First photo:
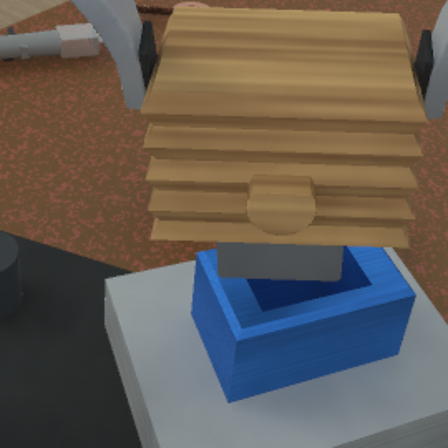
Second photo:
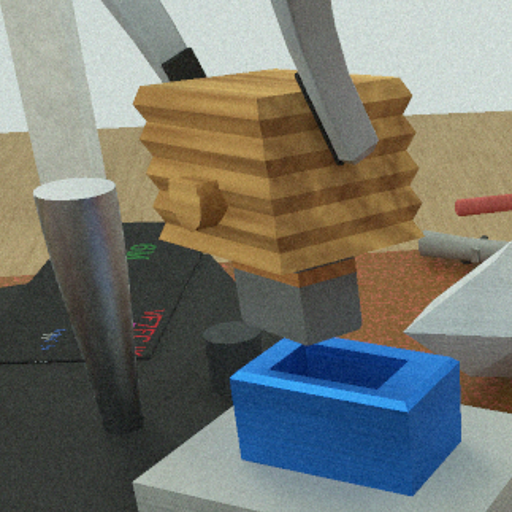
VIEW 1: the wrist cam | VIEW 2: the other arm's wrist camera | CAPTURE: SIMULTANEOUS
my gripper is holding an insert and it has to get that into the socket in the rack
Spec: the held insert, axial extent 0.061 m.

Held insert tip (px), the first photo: [279, 256]
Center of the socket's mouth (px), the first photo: [304, 273]
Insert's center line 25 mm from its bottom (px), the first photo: [282, 180]
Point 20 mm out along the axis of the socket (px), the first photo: [315, 218]
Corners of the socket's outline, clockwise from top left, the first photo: [236, 261], [341, 238], [372, 285], [262, 312]
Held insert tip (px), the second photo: [301, 326]
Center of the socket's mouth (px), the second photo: [339, 364]
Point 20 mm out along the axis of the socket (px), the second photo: [333, 294]
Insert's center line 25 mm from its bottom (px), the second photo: [288, 232]
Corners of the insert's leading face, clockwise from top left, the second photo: [245, 323], [296, 308], [360, 329], [307, 346]
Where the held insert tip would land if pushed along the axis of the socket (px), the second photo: [305, 361]
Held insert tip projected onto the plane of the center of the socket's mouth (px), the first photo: [275, 284]
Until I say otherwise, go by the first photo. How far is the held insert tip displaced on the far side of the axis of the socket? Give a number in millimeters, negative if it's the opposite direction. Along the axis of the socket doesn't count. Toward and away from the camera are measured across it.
-6
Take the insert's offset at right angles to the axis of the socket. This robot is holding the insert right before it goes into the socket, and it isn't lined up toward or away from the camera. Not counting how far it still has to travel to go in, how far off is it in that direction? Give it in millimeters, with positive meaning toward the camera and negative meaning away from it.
+6 mm
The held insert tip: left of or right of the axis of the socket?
Left
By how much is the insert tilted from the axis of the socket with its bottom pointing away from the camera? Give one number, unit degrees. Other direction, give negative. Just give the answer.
-0.6
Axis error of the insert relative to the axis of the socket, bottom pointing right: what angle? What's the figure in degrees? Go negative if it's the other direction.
5.7
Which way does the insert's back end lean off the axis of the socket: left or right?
Left
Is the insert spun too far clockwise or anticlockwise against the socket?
clockwise
